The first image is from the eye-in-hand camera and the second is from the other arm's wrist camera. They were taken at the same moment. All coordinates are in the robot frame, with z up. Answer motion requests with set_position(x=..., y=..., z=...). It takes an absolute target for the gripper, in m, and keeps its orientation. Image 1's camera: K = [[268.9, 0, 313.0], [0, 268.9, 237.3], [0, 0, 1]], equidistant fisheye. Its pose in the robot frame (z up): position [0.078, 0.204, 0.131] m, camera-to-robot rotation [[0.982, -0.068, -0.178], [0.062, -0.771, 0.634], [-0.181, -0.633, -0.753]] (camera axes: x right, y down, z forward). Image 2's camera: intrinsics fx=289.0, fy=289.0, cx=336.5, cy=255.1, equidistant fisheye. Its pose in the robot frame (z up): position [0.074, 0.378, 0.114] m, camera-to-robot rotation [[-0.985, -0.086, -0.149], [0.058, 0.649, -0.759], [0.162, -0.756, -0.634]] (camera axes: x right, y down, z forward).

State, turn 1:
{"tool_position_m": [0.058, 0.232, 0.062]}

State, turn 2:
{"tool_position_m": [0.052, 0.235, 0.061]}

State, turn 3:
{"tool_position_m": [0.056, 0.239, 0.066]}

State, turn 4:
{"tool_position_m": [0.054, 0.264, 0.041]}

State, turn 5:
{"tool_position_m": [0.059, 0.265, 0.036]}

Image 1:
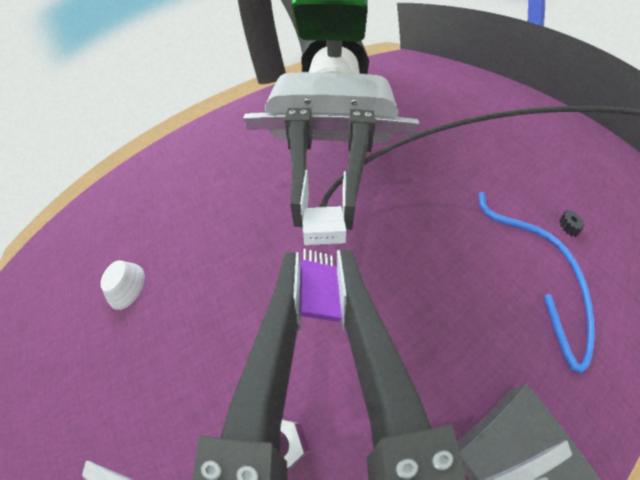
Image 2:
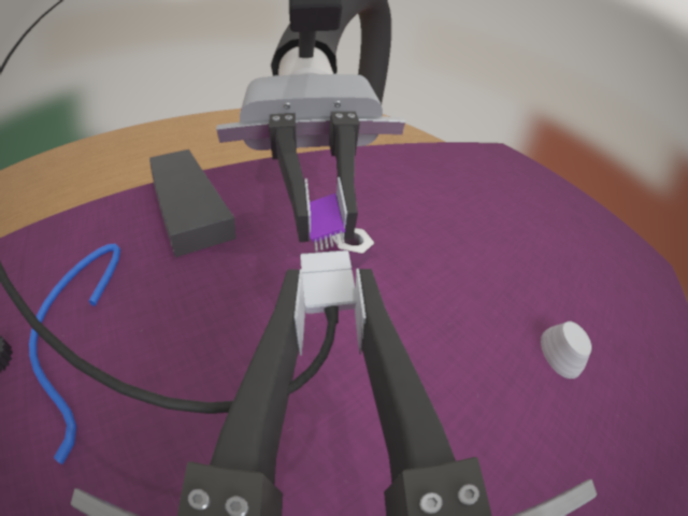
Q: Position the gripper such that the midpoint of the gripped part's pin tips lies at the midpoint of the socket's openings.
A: set_position(x=0.062, y=0.273, z=0.037)
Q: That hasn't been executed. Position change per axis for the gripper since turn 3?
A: [0.003, 0.026, -0.030]
